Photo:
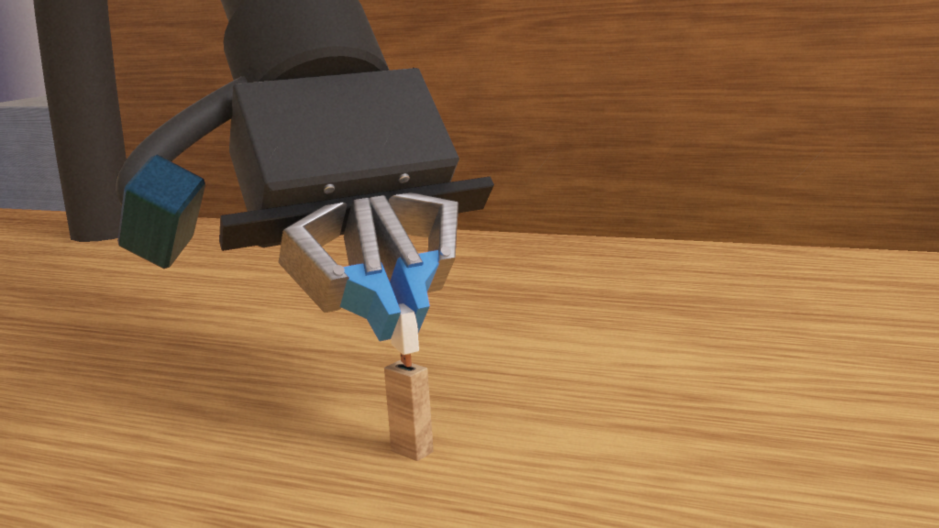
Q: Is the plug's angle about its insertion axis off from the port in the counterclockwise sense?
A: No.
